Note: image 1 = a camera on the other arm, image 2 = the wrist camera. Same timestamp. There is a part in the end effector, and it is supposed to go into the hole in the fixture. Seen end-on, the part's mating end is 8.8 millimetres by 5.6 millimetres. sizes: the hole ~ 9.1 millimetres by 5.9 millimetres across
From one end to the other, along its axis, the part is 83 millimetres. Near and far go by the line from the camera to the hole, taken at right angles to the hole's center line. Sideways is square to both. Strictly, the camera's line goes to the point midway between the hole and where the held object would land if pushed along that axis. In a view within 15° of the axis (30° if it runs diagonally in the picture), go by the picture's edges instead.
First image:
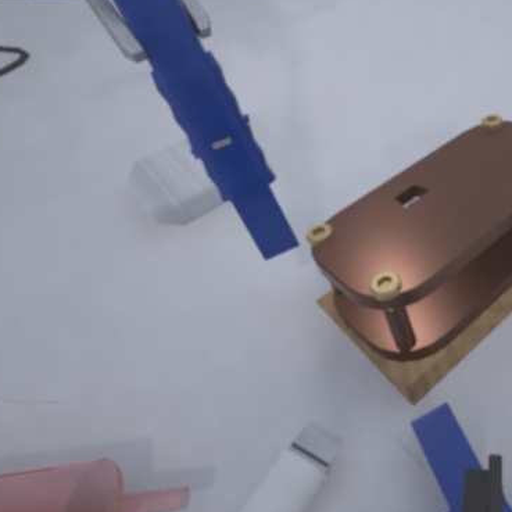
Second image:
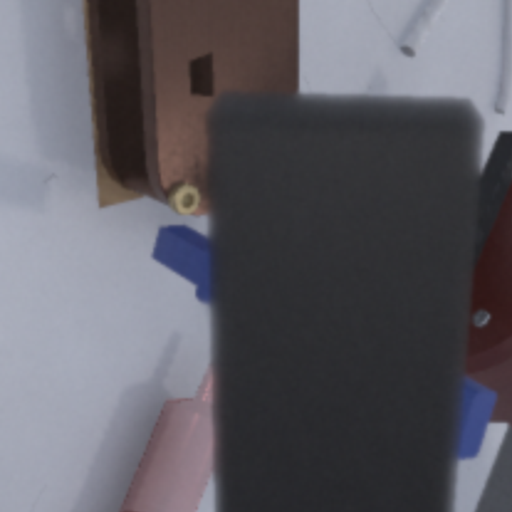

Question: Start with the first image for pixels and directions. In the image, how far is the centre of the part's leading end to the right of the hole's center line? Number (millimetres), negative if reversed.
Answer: -34.7
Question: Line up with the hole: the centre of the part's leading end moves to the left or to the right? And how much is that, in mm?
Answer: Right, 34.7 mm
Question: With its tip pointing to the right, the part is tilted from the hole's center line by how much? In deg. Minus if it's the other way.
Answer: +2.3
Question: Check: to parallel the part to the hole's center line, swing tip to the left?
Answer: Yes
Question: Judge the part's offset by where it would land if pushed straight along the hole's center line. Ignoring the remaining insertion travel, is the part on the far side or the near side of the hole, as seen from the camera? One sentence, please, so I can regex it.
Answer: It is on the near side.
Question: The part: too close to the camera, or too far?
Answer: Too close
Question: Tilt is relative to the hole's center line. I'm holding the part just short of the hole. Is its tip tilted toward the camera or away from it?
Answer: Toward the camera.
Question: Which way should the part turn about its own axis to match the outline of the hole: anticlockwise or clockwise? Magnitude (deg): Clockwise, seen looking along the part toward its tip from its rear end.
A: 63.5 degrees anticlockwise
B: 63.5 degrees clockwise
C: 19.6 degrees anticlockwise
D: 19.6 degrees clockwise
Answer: C
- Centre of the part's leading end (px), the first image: (281,247)
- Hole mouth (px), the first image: (410,194)
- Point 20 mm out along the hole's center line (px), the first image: (392,129)
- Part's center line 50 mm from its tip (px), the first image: (175,52)
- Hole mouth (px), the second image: (201,76)
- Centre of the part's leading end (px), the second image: (166,242)
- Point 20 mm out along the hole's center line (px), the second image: (266,91)
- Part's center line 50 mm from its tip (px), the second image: (321,334)
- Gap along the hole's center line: 0.5 mm
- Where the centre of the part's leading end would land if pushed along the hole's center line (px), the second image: (165,242)
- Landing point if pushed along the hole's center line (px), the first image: (282,248)
